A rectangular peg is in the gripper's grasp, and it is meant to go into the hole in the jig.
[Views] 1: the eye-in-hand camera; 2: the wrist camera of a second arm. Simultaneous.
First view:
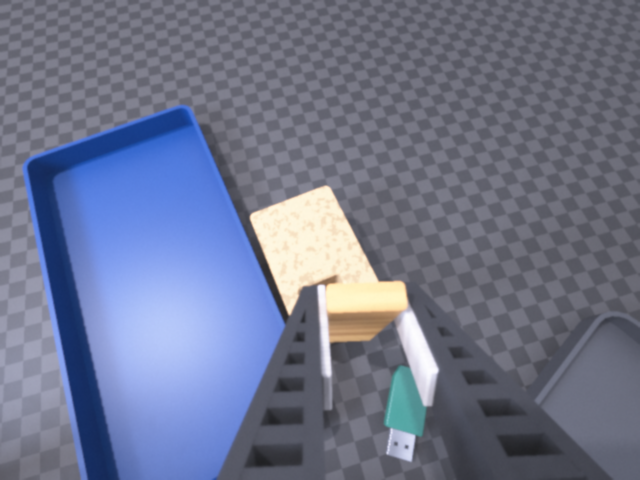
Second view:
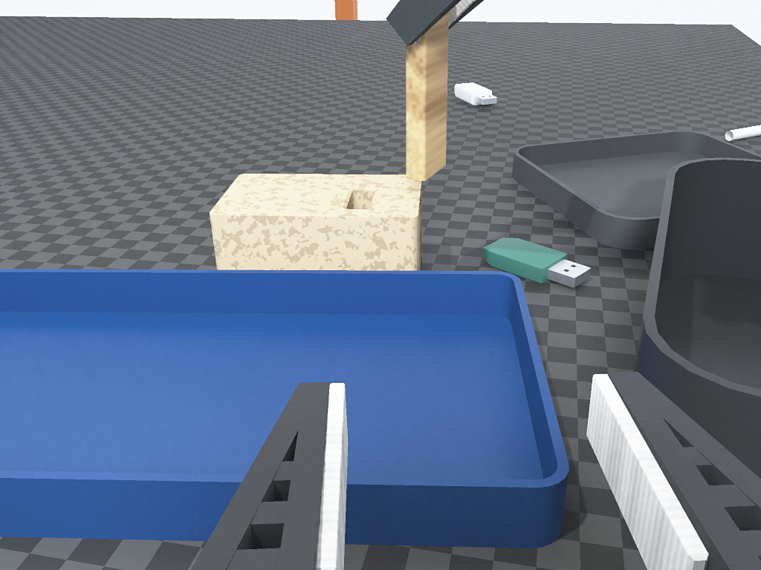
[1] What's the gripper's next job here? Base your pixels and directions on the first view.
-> Roll the rectangular peg 21.7° counterclockwise, as seen from its tail end. Move the rectangular peg 10.8 mm left and 21.6 mm up in the image. Then push it straight in.
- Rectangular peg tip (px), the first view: [347, 332]
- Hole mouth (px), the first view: [322, 289]
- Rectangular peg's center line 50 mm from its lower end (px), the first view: [359, 309]
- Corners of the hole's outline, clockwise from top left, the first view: [298, 289], [338, 272], [346, 288], [305, 305]
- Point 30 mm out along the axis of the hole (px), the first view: [322, 270]
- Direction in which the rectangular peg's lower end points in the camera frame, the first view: [0.00, 0.38, 0.93]
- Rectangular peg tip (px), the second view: [426, 171]
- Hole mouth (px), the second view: [360, 197]
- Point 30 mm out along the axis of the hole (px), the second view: [357, 116]
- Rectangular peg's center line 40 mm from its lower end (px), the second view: [427, 56]
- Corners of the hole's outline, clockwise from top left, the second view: [352, 187], [374, 187], [368, 208], [345, 208]
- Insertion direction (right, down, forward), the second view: [0.02, 0.89, 0.45]
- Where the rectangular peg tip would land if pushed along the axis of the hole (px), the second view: [426, 197]
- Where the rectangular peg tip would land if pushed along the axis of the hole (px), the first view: [345, 335]
